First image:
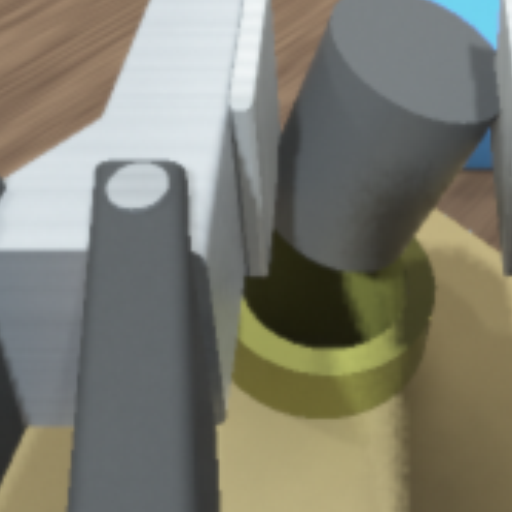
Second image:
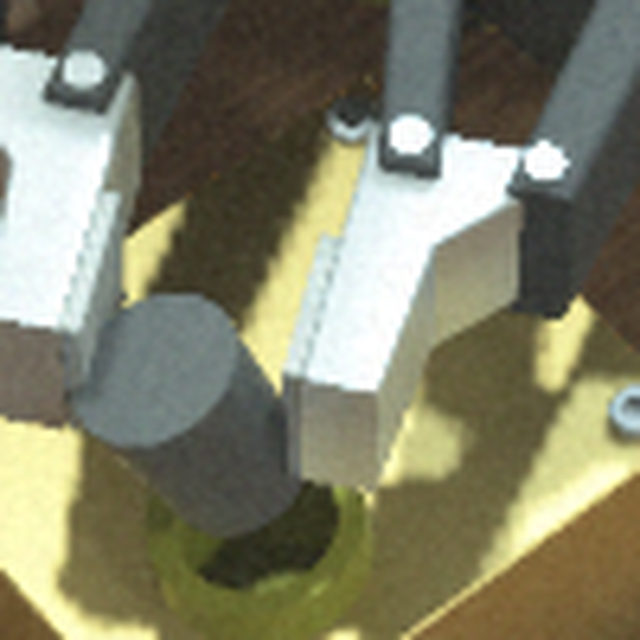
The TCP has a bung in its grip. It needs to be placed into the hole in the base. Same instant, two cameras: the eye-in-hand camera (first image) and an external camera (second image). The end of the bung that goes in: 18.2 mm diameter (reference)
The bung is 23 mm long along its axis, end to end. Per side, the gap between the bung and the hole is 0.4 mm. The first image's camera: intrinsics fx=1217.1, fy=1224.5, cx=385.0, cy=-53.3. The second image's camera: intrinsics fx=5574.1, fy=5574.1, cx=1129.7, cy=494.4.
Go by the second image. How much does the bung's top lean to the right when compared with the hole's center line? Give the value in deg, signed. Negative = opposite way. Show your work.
Lower end at [240, 469]
20 mm back along its center line: [164, 380]
If it were straight, that would be at [215, 377]
The difference has a component of 50.0 px to the left
At about 9.3 px/mm, that's 50.0 / 9.3 = 5.4 mm
Its top leans asin(5.4 / 20) = 16° that way, so its lower end points to the right
Answer: -16
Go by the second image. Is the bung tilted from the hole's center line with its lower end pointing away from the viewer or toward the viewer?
Toward
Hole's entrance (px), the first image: [324, 278]
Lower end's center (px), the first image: [336, 207]
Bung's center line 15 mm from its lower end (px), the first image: [391, 107]
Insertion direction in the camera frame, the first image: [-0.12, 0.82, 0.57]
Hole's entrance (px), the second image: [255, 518]
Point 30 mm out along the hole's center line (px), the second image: [218, 382]
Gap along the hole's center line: 11.2 mm
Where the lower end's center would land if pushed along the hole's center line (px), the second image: [253, 519]
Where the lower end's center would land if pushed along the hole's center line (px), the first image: [326, 277]
